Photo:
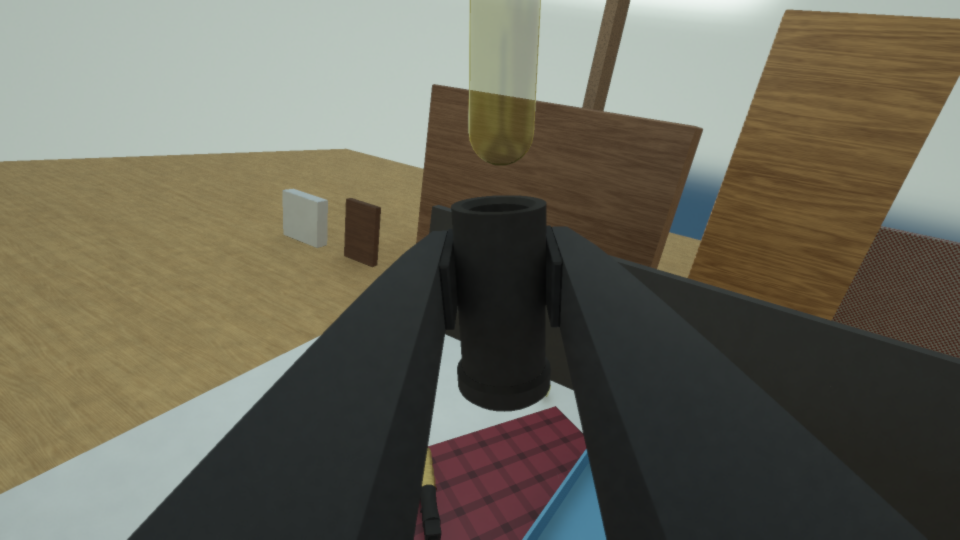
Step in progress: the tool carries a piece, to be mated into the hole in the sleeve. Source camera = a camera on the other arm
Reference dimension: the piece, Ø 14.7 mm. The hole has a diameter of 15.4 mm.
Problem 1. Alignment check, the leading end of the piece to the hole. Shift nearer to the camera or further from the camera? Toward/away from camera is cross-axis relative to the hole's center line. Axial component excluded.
further

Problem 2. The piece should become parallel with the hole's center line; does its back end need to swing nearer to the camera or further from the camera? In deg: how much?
1 degree nearer

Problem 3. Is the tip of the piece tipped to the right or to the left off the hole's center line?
left

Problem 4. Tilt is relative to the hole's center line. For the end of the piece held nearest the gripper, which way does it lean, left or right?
right
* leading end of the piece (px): (500, 165)
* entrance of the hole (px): (498, 203)
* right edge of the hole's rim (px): (529, 202)
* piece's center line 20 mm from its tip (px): (503, 69)
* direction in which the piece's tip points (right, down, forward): [-0.02, 0.94, 0.33]
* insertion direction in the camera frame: [0.05, 0.94, 0.34]
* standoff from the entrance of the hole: 9.7 mm
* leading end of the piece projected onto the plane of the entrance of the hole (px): (501, 206)
